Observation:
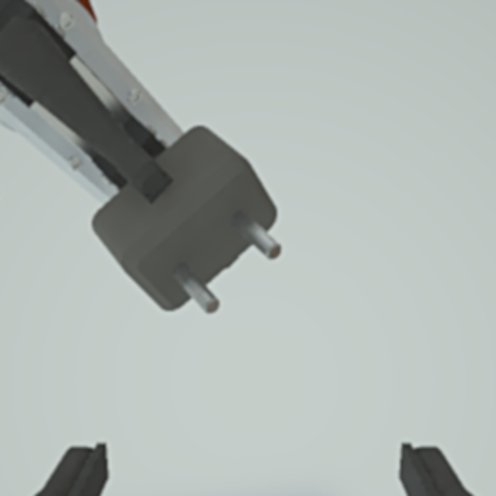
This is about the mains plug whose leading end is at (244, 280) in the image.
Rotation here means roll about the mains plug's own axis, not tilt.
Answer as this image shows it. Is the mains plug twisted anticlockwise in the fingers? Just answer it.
No

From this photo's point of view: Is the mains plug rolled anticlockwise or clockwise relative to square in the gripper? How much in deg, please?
Clockwise, 7°
